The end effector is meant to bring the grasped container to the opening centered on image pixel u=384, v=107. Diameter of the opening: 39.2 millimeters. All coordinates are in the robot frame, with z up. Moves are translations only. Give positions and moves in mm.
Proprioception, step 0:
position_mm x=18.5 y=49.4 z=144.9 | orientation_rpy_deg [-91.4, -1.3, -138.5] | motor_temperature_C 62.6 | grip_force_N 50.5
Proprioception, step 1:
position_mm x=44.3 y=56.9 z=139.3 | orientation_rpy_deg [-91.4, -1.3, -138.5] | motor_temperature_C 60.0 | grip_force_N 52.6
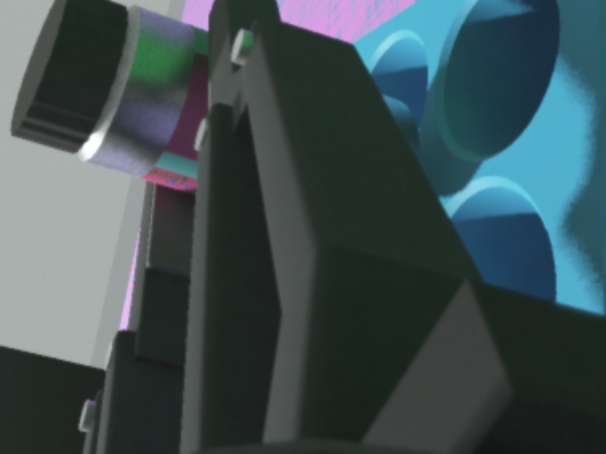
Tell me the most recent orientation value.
[-91.4, -1.3, -138.5]
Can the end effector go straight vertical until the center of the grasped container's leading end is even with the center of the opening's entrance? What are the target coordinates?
x=44.3 y=56.9 z=130.0
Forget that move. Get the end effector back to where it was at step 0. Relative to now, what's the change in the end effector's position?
x=-25.8 y=-7.5 z=5.6
